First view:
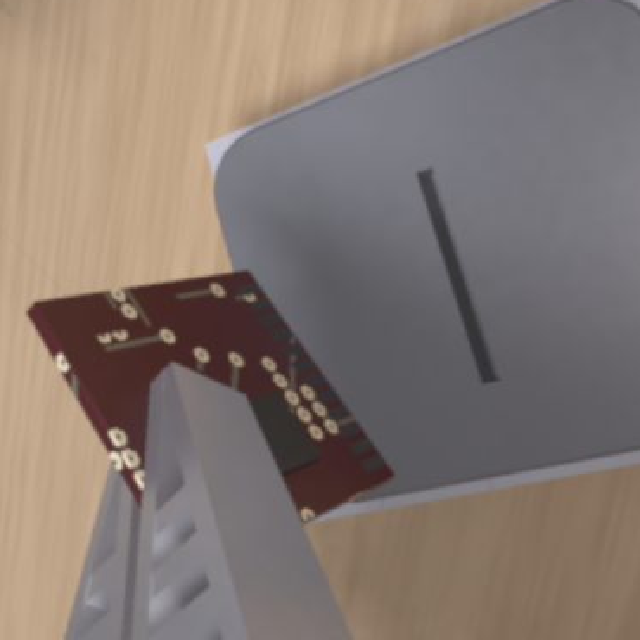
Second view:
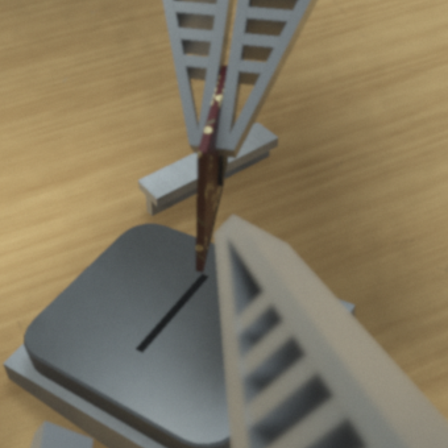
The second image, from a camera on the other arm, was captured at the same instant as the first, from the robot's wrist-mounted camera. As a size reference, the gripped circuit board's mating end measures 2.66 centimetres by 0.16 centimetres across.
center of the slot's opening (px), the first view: (456, 274)
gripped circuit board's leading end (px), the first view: (314, 371)
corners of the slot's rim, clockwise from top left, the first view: (415, 172), (432, 166), (499, 380), (482, 384)
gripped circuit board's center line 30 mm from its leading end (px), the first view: (110, 432)
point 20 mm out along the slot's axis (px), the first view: (400, 281)
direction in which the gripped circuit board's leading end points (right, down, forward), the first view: [0.65, -0.06, 0.75]
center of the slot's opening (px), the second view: (173, 311)
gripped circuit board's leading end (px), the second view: (210, 225)
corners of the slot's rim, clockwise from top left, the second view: (201, 273), (209, 276), (142, 352), (135, 349)
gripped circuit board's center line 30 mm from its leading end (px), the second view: (215, 109)
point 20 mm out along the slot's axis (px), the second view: (159, 249)
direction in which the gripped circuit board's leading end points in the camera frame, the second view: [0.04, 0.70, 0.72]
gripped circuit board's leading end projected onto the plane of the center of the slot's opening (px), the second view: (223, 307)
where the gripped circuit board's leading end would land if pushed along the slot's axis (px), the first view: (399, 346)
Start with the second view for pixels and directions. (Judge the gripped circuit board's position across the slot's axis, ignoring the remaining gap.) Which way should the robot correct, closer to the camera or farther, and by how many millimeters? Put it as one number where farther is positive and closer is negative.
+1.7 mm
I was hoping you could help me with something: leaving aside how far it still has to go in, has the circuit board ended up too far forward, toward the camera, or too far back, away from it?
forward
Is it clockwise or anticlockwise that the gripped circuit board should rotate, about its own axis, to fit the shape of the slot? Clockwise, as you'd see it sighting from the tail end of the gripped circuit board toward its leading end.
clockwise
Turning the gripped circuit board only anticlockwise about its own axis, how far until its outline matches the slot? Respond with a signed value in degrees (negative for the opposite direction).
-24
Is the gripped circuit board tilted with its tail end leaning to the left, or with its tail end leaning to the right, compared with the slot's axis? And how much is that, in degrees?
right, 7°
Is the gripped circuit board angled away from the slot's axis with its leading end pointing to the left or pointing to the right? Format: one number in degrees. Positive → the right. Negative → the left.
-7
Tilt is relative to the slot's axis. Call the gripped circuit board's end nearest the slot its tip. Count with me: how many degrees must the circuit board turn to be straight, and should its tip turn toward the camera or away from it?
6 degrees, toward the camera.
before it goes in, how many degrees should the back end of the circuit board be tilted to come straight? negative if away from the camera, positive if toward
-6°
